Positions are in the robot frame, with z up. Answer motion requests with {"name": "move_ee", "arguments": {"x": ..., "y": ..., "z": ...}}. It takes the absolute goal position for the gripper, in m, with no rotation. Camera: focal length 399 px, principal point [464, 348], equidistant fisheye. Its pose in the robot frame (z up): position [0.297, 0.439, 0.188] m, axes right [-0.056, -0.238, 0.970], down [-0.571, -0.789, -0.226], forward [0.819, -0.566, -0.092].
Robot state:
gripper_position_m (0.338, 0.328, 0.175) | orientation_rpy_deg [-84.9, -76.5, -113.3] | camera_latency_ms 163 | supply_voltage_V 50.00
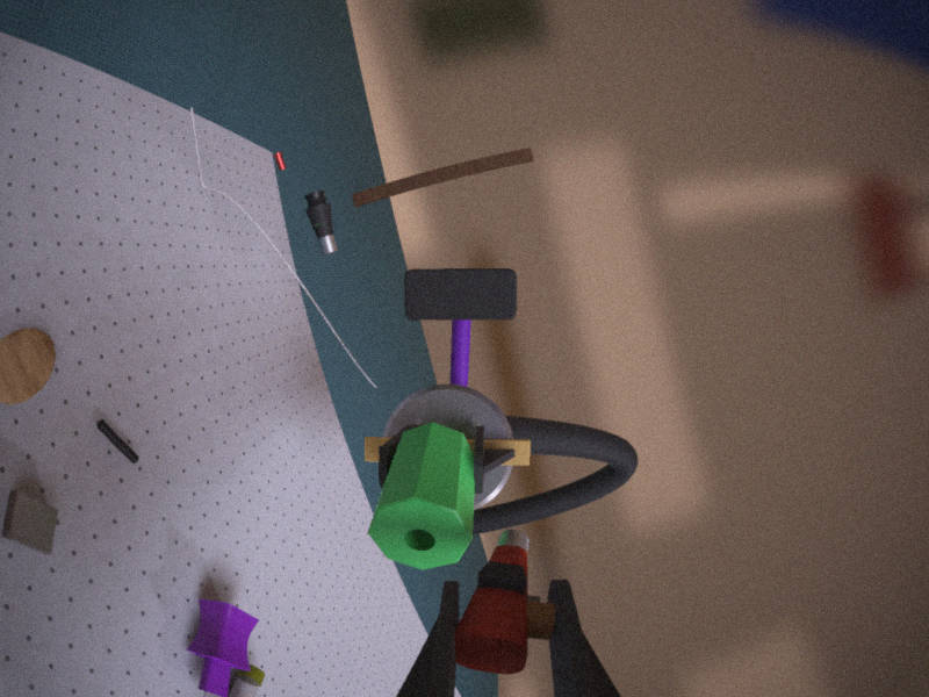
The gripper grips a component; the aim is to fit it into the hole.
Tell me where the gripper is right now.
(0.338, 0.328, 0.175)
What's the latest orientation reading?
[-84.9, -76.5, -113.3]
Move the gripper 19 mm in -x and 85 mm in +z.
{"name": "move_ee", "arguments": {"x": 0.319, "y": 0.328, "z": 0.260}}
